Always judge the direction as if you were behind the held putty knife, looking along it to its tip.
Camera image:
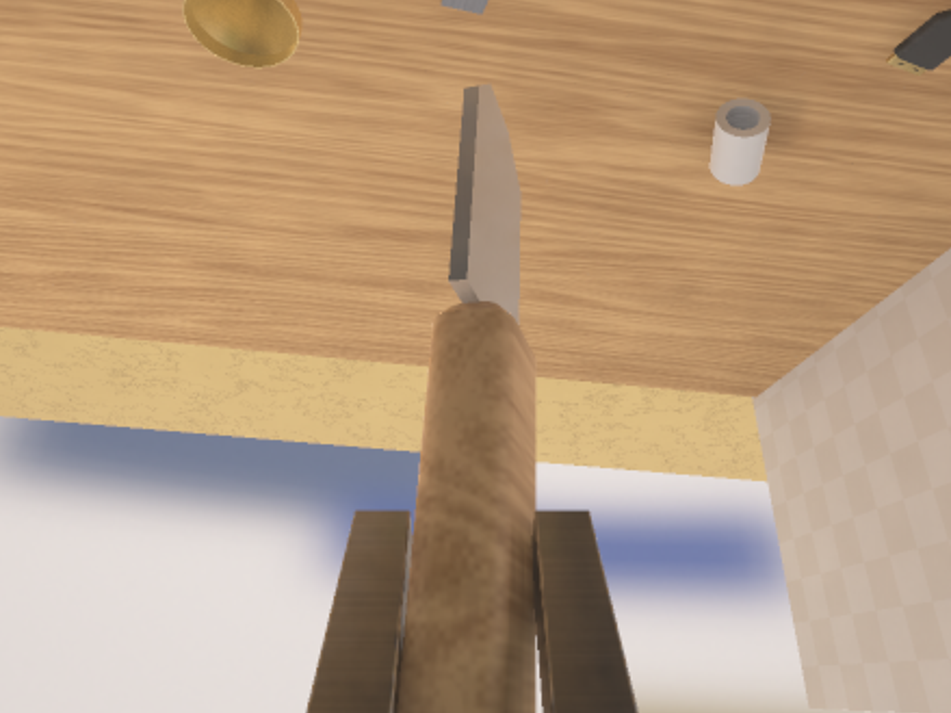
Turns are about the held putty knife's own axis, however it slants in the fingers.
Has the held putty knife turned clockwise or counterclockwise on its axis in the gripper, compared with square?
counterclockwise
